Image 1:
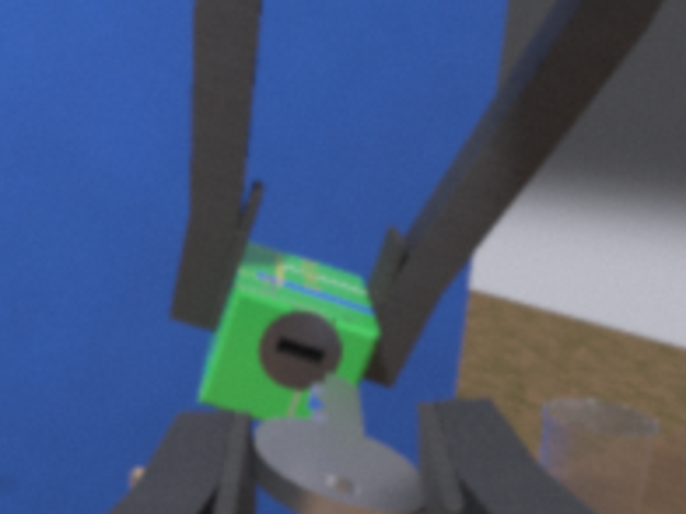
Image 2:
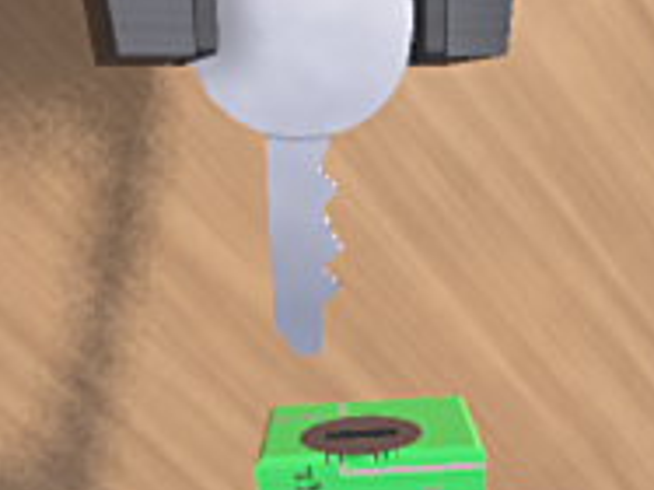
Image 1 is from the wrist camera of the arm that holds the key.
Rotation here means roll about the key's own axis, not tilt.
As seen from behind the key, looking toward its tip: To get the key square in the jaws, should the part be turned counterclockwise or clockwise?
counterclockwise
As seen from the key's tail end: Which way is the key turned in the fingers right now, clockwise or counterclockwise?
clockwise
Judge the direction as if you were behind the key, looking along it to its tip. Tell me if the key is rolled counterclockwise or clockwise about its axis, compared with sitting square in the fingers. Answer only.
clockwise
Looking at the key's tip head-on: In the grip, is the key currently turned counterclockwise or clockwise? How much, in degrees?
counterclockwise, 21°
